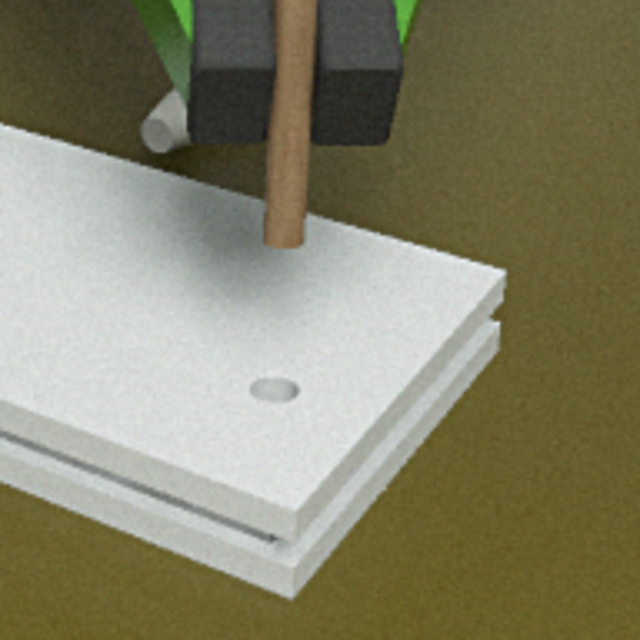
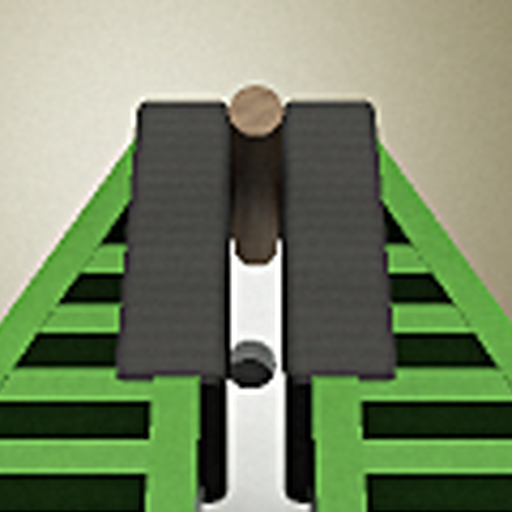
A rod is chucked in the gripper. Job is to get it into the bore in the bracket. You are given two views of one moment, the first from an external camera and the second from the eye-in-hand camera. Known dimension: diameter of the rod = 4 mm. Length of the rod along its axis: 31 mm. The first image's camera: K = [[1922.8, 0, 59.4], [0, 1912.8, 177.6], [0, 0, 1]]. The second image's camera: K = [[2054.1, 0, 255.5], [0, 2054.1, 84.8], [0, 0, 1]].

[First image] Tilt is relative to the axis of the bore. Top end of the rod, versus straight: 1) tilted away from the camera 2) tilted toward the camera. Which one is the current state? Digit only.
1

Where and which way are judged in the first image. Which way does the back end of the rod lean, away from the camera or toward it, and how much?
Away from the camera, 10 degrees.

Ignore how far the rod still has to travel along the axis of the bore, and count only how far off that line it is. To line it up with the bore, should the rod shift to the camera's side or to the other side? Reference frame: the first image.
the other side

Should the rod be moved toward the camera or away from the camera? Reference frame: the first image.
away from the camera

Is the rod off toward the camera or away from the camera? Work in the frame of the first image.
toward the camera
